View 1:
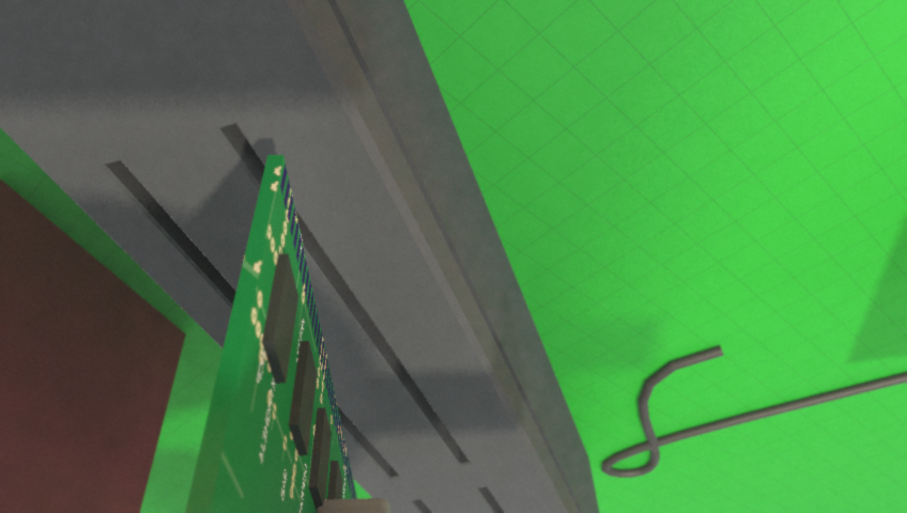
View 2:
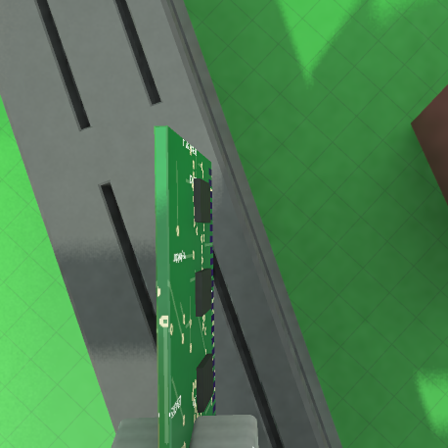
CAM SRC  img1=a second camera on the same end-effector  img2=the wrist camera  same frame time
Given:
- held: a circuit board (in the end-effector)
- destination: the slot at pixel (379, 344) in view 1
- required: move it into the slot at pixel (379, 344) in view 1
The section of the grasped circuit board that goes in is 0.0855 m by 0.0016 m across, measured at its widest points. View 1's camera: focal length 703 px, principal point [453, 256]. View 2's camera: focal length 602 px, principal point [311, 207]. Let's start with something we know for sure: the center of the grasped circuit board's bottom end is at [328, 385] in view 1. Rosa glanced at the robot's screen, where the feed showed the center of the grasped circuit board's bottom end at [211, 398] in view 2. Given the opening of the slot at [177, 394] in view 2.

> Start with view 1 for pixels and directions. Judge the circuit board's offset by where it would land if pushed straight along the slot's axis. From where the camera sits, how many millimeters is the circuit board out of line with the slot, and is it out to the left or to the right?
7 mm, to the left
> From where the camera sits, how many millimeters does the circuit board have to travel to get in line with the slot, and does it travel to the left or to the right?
7 mm, to the right
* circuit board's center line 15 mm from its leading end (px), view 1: [318, 483]
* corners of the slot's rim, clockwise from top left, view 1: [227, 142], [243, 137], [466, 459], [457, 461]
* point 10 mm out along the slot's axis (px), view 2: [165, 409]
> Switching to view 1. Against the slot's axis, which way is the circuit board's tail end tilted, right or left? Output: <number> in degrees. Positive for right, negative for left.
-1
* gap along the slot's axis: 7 mm
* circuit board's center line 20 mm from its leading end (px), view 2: [192, 436]
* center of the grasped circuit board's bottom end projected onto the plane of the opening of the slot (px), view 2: [216, 389]
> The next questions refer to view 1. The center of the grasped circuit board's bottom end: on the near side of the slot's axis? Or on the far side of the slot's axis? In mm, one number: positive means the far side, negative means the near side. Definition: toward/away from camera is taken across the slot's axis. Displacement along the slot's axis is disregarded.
2
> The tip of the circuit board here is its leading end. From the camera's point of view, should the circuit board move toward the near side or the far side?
Toward the near side.
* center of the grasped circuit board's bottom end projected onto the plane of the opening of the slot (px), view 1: [331, 349]
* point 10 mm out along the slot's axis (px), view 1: [378, 401]
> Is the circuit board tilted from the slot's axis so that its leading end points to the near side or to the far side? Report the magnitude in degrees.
0 degrees
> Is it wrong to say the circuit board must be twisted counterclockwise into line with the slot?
No
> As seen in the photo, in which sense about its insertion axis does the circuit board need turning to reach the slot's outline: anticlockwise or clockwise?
anticlockwise
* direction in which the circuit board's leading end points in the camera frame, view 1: [-0.04, -0.73, 0.68]
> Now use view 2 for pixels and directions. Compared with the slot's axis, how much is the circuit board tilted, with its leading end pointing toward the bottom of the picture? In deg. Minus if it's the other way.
0
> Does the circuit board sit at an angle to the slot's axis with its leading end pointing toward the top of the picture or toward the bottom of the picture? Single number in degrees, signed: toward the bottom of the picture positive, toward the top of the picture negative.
0
